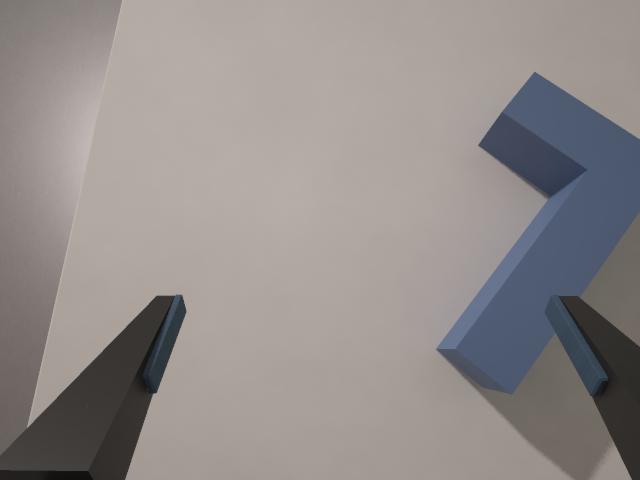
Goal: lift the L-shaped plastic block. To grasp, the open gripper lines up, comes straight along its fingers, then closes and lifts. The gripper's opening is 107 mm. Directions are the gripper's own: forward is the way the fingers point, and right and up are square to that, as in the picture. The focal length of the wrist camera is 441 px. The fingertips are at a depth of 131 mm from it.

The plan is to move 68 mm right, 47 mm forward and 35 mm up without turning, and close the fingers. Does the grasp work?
No.

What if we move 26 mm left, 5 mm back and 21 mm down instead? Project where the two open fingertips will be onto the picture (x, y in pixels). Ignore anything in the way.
(111, 361) and (450, 362)

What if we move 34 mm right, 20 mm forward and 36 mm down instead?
(305, 335) and (589, 336)
